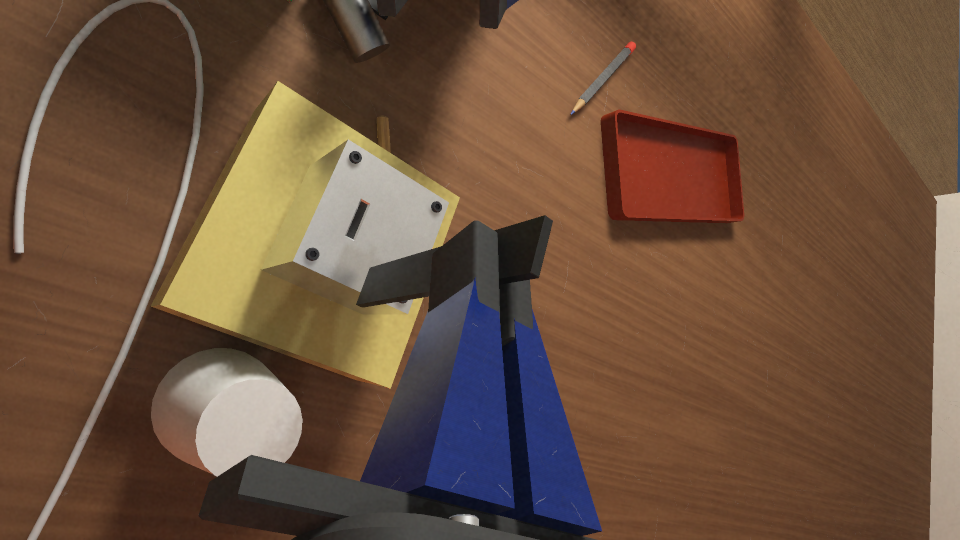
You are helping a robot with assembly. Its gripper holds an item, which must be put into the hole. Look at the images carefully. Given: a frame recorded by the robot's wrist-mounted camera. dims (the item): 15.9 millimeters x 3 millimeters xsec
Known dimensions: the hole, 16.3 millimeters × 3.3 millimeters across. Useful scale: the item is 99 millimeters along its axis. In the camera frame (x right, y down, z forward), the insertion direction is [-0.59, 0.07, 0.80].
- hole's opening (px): (357, 219)
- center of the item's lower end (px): (365, 287)
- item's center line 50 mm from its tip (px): (434, 271)
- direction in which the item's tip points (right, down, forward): [-0.61, 0.13, 0.78]

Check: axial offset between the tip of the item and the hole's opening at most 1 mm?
no
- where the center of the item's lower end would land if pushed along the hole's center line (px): (356, 288)

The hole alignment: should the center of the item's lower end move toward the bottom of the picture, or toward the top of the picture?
up

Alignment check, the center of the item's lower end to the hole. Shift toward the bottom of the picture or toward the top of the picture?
up

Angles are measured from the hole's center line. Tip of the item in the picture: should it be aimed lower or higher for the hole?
higher

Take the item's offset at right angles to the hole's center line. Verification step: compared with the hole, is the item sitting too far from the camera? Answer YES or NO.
NO

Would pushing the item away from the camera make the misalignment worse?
No

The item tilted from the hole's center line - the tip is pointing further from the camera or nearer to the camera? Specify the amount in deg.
nearer, 2 degrees
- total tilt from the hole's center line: 4 degrees
